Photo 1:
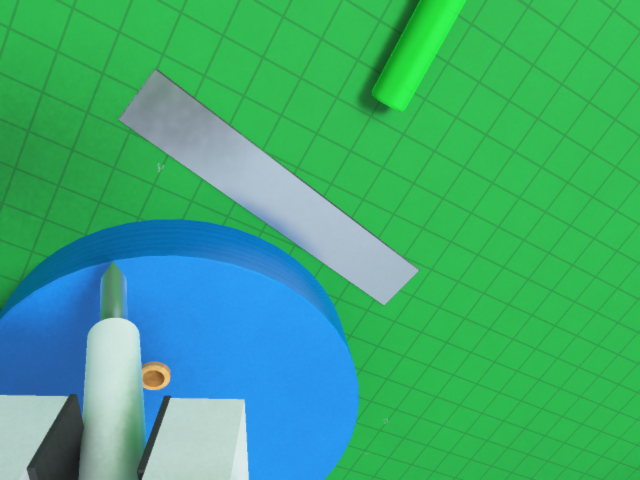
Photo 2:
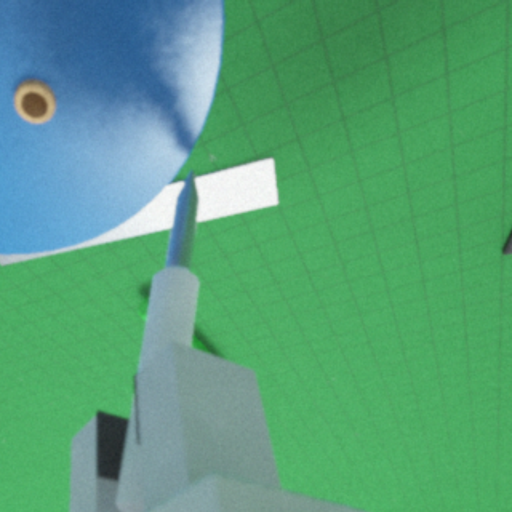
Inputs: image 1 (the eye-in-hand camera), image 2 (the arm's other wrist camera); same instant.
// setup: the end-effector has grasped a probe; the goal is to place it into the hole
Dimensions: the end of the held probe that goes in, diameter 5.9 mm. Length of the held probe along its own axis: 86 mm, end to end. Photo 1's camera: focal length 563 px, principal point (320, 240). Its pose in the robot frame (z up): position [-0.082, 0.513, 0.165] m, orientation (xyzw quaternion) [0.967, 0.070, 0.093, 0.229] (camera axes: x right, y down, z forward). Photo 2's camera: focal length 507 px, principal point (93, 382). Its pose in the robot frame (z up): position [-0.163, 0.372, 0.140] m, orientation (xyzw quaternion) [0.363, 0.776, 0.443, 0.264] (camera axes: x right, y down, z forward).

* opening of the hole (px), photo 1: (153, 378)
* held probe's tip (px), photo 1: (113, 263)
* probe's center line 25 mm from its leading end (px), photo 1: (113, 318)
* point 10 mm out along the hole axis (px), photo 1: (149, 402)
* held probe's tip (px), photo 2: (192, 171)
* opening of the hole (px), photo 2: (34, 105)
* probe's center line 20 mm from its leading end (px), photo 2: (182, 237)
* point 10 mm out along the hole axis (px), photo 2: (27, 133)
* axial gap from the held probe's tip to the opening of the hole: 1.4 mm
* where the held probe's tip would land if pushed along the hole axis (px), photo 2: (192, 167)
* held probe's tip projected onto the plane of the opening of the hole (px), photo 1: (114, 260)
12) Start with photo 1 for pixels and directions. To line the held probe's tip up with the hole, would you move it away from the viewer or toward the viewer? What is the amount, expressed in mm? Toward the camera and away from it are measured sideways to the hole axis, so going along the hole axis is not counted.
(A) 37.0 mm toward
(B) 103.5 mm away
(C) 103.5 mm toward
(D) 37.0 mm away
D
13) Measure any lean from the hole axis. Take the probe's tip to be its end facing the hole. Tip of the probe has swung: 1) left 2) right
1
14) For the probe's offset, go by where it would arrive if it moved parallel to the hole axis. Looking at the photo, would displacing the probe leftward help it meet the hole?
No
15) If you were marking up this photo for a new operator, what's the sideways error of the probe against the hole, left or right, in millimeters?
Left, 17.6 mm
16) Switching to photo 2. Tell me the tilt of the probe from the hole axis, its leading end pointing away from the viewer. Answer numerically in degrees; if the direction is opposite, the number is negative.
-8.0
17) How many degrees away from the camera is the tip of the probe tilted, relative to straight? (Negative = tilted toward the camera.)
-8.0°
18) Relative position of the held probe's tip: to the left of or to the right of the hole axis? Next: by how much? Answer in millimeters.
right, 39.2 mm
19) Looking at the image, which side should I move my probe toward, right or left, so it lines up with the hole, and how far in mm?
Left, 39.2 mm
